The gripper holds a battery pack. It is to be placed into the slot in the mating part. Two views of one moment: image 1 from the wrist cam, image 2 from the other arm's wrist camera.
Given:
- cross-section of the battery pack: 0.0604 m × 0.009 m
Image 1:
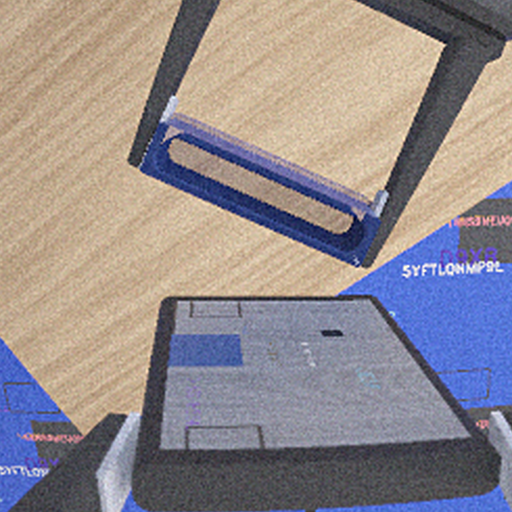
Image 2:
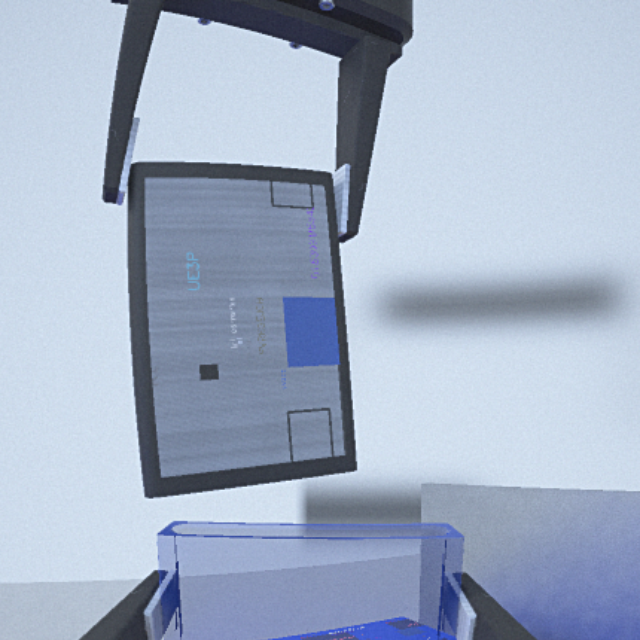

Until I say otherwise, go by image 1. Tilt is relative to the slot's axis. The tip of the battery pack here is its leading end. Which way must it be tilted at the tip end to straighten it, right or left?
right
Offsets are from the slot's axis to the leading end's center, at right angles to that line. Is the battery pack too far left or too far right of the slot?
right
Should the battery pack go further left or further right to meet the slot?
left
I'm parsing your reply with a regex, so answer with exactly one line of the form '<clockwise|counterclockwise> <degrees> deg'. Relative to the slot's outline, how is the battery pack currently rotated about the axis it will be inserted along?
counterclockwise 23 deg
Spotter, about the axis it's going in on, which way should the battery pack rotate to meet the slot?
Clockwise
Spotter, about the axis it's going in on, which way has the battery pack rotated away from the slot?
Counterclockwise
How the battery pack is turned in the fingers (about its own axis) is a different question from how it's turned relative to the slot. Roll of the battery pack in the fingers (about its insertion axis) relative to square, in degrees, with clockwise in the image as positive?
2°
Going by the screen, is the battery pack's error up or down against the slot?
The error is down on the screen.
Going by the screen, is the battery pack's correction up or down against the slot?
The correction is up on the screen.
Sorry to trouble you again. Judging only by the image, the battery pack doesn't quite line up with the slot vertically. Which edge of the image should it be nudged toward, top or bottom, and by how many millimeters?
Top, 30.4 mm
